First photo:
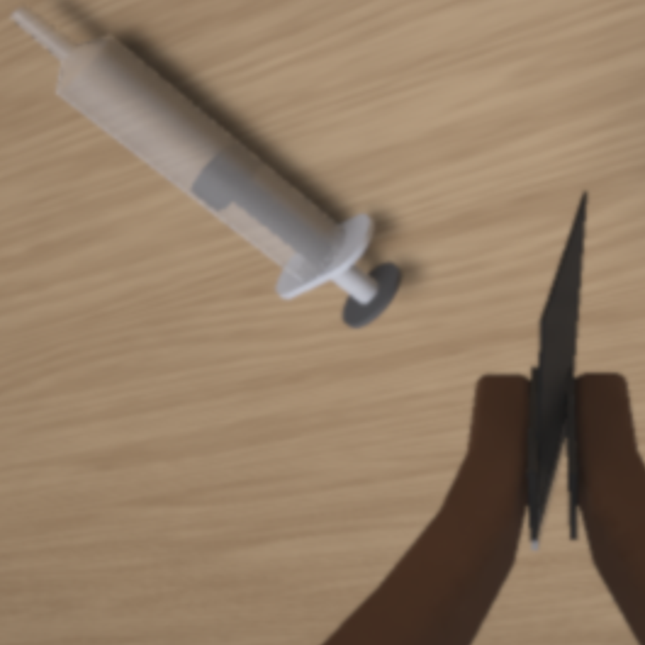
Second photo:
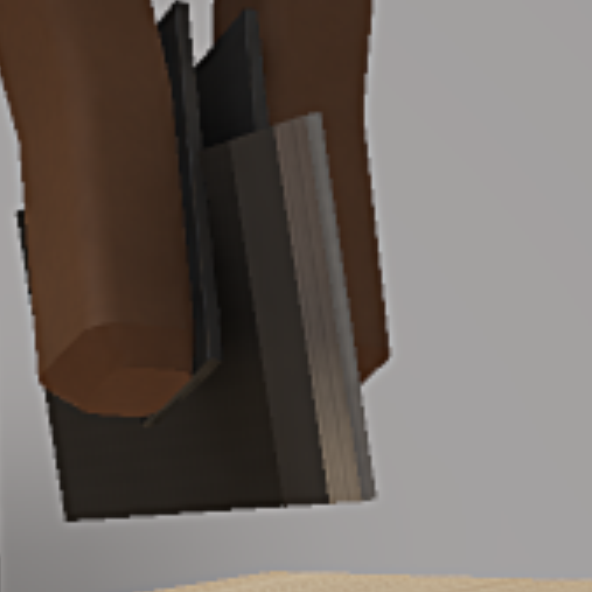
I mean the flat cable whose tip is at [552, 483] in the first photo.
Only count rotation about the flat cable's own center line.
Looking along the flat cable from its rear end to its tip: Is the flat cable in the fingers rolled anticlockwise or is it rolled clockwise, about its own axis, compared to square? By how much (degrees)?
14° clockwise
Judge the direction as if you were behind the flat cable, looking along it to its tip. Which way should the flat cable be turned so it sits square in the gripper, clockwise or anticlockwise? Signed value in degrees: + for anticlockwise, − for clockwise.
14
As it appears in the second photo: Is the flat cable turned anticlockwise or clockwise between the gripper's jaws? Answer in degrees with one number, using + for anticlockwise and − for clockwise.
14
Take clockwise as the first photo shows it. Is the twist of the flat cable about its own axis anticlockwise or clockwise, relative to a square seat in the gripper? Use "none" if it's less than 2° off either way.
Clockwise
